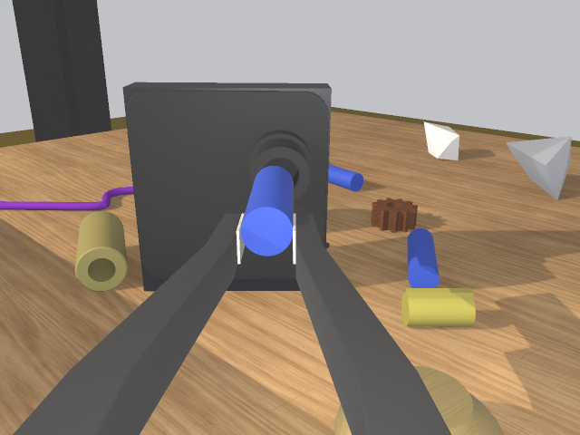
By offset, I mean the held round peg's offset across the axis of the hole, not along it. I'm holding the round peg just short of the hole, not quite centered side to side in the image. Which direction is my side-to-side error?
Leftward.
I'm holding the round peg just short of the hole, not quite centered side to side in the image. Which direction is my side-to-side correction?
Rightward.
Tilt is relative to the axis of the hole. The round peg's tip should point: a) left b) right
a
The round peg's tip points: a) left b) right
b
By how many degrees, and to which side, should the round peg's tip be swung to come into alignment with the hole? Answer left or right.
2 degrees, left
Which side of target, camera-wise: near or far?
Near.
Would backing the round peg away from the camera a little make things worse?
No
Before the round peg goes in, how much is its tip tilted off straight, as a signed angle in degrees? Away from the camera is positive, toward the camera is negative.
+2°
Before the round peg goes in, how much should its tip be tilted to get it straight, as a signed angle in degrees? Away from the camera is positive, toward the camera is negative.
-2°
